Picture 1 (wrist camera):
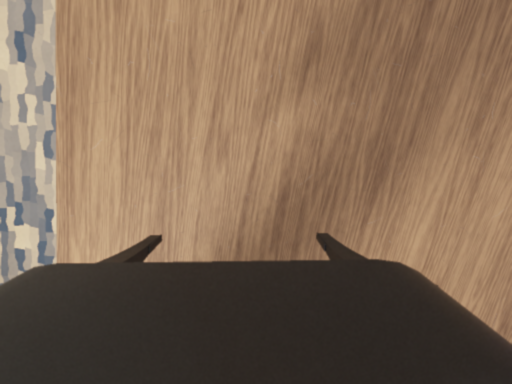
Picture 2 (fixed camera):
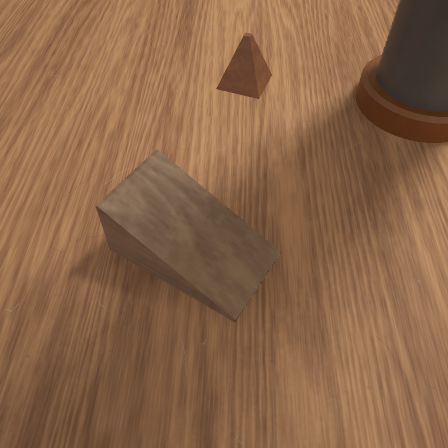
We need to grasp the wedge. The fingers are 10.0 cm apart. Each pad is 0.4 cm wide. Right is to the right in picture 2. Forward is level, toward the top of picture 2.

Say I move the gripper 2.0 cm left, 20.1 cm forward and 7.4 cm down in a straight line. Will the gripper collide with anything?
No.
